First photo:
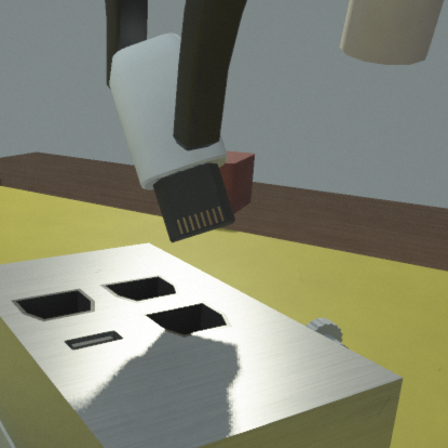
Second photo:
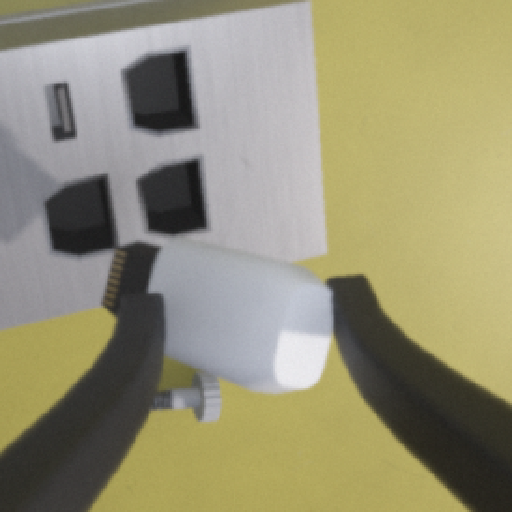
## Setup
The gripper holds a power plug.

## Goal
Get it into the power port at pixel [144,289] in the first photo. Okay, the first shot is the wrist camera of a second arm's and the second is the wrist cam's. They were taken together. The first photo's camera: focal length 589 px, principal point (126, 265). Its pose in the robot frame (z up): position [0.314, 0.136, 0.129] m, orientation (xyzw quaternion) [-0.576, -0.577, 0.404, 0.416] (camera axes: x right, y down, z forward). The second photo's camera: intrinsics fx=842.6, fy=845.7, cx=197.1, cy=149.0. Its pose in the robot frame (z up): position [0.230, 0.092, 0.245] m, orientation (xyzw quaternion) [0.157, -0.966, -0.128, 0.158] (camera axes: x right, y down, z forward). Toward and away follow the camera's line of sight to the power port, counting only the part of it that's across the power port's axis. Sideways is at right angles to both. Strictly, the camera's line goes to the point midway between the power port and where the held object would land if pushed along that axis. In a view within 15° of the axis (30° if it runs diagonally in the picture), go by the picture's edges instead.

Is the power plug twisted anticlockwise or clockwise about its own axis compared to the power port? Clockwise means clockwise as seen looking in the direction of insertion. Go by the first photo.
Clockwise
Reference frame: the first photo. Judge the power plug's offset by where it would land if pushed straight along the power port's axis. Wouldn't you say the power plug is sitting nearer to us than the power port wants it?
Yes
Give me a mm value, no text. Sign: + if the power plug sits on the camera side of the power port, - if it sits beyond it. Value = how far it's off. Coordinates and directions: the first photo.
8
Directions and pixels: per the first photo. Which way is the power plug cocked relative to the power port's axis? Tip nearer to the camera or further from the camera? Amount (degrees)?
21° nearer
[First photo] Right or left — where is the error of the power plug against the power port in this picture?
Right
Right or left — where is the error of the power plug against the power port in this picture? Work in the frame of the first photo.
Right
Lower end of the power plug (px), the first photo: (202, 231)
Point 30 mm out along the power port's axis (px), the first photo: (147, 178)
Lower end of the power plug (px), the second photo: (132, 280)
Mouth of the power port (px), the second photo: (174, 199)
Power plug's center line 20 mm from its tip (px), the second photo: (196, 301)
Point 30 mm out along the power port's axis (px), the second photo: (210, 254)
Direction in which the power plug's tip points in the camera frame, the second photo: [-0.67, -0.08, 0.74]
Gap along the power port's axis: 19 mm
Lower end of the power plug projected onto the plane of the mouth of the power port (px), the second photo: (116, 244)
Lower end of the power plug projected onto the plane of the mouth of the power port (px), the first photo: (198, 303)
